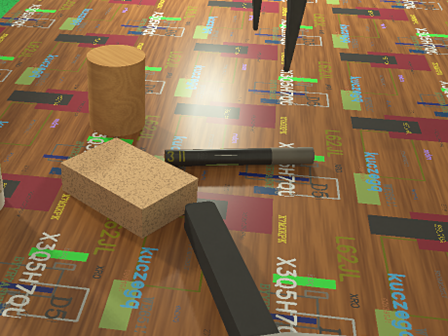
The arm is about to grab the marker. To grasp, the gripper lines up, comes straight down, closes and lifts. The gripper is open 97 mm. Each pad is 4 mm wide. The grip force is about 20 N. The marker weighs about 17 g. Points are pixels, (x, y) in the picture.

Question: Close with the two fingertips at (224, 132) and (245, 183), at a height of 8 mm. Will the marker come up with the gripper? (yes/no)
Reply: yes
